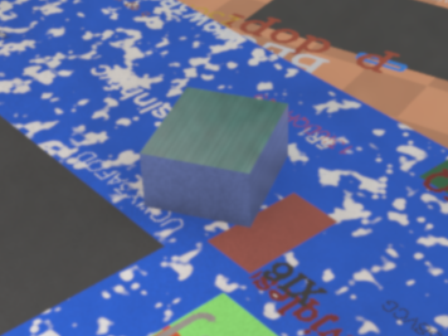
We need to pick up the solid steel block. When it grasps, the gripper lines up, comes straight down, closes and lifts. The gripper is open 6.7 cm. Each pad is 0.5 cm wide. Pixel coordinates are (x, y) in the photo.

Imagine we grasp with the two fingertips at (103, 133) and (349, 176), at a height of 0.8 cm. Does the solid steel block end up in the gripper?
Yes.
